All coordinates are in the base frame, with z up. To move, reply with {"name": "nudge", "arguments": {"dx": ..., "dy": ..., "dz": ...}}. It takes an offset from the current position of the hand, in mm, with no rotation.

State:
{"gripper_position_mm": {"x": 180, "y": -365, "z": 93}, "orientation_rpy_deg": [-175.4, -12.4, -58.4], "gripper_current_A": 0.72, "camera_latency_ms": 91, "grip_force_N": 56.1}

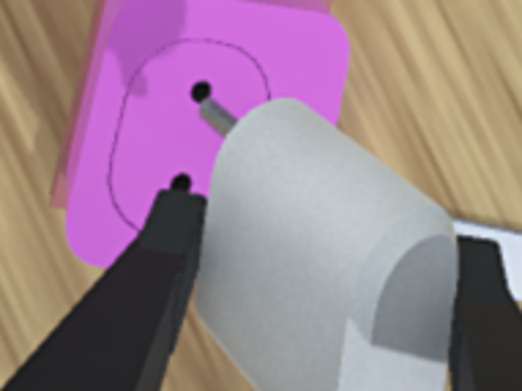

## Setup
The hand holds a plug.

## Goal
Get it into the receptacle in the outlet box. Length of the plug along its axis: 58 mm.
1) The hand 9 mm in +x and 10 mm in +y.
{"name": "nudge", "arguments": {"dx": 9, "dy": 10, "dz": 0}}
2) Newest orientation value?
[-175.4, -12.4, -58.4]
